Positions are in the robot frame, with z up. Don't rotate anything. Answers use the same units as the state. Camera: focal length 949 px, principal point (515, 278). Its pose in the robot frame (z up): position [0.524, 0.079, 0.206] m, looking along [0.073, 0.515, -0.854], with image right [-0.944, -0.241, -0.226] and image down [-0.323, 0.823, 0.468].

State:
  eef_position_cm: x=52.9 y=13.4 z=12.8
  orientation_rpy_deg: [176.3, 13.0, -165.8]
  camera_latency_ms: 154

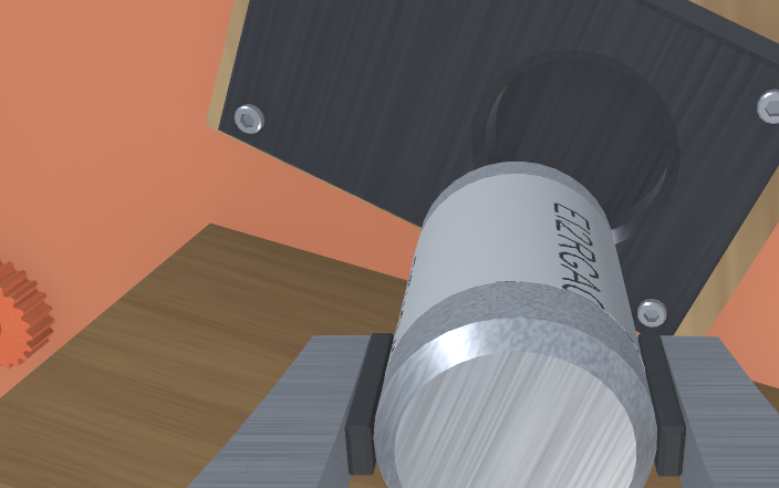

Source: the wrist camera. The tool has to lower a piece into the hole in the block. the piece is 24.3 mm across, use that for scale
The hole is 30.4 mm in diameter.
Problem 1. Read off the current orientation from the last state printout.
[176.3, 13.0, -165.8]

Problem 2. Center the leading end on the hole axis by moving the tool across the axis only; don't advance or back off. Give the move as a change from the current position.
x=-0.1 y=0.2 z=0.0
